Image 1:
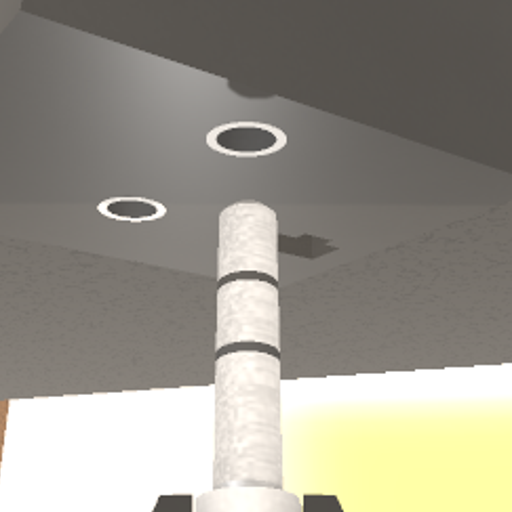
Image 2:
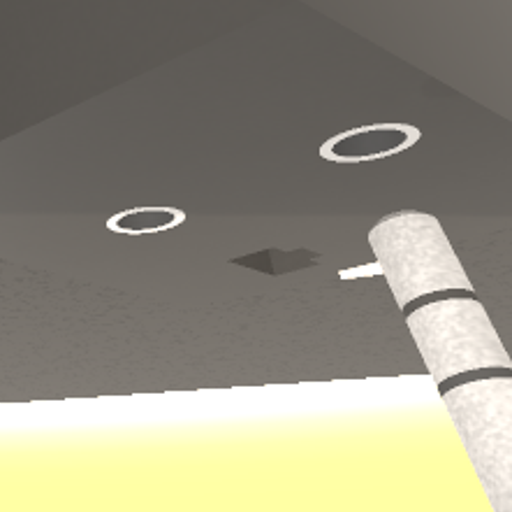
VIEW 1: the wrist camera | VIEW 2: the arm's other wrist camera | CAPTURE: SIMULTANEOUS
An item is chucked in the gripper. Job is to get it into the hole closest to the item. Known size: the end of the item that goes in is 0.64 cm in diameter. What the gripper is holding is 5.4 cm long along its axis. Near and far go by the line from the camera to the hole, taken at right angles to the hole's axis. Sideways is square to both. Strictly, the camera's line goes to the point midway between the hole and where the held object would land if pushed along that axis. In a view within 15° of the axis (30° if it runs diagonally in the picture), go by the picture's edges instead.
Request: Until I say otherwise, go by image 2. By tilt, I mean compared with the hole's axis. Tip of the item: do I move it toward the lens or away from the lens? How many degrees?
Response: Toward the lens, 9°

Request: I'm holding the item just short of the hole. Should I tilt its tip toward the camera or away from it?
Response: Toward the camera.

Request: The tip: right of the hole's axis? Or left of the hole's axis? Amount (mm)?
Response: 0.3 mm right

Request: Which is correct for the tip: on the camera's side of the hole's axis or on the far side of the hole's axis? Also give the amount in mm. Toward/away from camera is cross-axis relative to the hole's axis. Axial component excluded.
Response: 0.0 mm

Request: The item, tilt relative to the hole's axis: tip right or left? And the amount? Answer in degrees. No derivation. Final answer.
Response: 6 degrees left

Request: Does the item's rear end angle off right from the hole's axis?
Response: Yes
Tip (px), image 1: (247, 210)
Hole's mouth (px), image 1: (246, 139)
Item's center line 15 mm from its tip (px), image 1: (247, 339)
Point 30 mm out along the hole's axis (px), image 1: (244, 412)
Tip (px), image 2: (398, 222)
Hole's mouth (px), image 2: (368, 143)
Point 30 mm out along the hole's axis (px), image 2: (470, 445)
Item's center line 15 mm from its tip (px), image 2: (468, 365)
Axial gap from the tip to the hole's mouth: 8.8 mm
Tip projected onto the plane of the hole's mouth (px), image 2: (371, 142)
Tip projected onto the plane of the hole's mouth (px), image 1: (248, 139)
